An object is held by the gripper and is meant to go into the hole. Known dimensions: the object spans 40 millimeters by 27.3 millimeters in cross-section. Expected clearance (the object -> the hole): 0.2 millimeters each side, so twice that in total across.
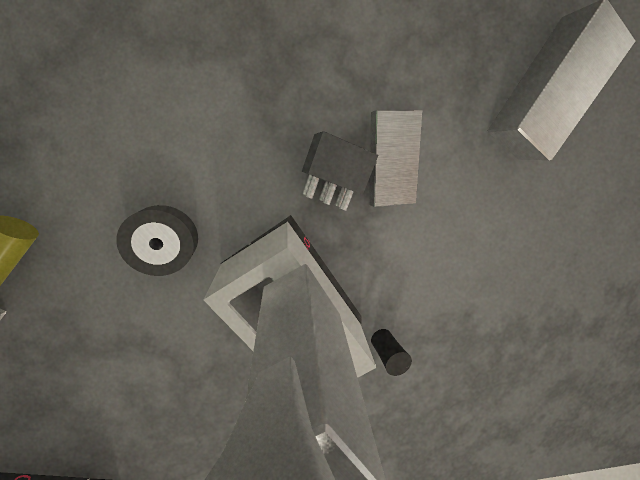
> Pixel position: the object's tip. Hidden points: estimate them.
[303, 300]
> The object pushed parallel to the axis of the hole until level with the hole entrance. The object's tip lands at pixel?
[302, 299]
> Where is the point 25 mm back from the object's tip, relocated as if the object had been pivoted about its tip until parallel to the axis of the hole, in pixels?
[305, 330]
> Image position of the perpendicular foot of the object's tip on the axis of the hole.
[270, 316]
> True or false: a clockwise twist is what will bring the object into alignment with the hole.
False
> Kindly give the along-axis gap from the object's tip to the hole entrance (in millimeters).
1
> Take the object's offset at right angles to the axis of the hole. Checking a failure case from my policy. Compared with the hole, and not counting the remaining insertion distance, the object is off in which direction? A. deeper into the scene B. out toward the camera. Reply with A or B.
B
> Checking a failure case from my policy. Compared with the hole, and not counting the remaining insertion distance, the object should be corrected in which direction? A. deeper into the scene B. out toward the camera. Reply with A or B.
A
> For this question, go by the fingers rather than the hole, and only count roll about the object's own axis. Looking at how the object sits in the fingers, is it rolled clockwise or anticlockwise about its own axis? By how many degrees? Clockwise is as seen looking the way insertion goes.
0.3° clockwise
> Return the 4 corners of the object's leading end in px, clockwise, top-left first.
[265, 286], [305, 264], [337, 313], [301, 333]
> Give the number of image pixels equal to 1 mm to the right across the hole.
1.8
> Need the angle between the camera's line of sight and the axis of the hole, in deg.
36.4
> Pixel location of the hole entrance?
[270, 315]
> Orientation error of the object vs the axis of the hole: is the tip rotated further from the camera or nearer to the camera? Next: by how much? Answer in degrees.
0.0°
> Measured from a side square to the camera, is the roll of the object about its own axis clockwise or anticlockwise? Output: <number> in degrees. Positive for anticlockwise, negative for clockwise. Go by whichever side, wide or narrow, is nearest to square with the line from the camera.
26.6
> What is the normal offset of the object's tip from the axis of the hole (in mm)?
21
